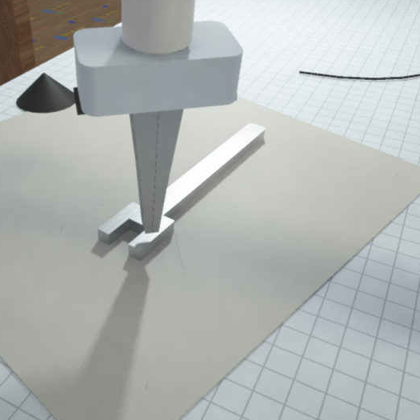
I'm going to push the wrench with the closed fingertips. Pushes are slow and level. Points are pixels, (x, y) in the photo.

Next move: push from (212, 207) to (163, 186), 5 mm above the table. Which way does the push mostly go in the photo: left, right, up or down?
left

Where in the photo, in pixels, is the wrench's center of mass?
(192, 183)

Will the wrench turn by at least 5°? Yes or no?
Yes
